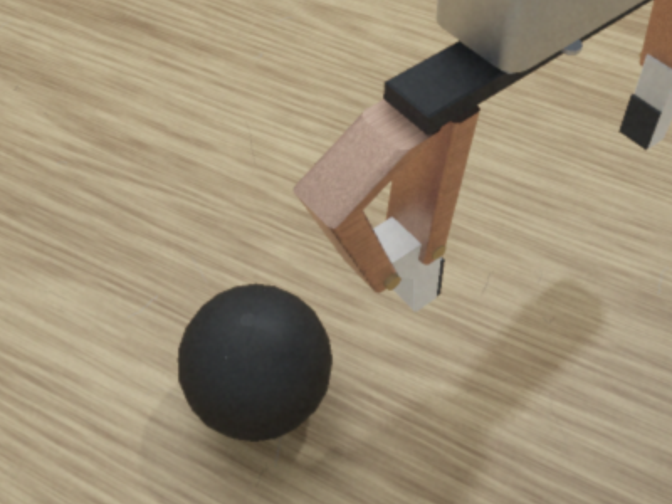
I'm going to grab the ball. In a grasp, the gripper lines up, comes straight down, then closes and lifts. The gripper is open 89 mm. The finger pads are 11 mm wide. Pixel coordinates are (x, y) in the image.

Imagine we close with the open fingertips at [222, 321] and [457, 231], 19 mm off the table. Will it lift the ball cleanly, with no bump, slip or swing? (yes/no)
no
